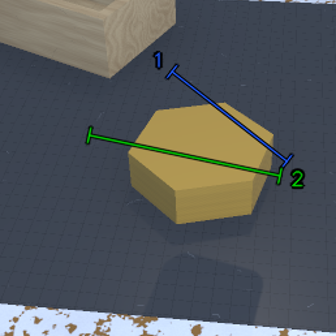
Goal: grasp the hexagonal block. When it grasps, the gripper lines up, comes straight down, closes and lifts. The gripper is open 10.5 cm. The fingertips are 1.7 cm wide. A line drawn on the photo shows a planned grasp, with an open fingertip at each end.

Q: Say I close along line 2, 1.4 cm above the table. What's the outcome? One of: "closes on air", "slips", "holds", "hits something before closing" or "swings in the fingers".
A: holds
